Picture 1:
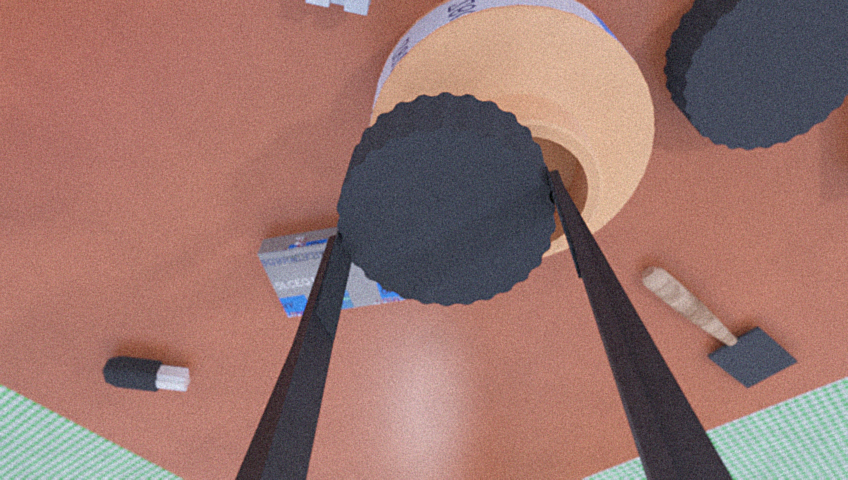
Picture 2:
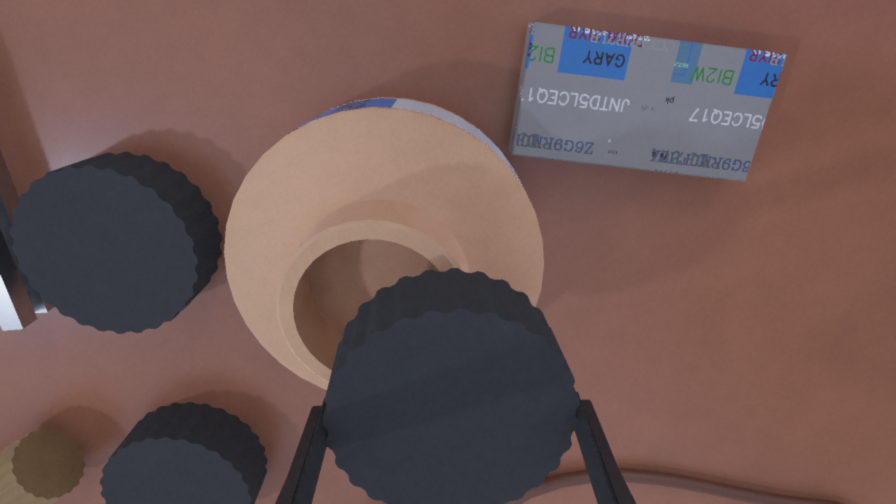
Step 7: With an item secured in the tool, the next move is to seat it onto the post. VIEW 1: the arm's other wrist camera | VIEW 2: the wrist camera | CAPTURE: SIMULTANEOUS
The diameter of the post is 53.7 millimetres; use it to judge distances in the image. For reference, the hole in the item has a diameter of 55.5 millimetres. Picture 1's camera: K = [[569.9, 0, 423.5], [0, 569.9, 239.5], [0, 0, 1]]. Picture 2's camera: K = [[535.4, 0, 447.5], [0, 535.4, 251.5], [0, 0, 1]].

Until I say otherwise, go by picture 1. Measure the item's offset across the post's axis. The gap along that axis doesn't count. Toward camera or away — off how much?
11.4 mm toward the camera.
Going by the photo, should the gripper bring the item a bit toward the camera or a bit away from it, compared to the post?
A bit away from the camera, 11.4 mm.
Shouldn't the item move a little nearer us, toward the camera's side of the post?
No
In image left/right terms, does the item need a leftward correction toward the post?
No
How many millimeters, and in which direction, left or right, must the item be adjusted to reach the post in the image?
21.7 mm, right
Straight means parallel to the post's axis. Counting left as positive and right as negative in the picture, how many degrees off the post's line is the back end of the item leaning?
3°
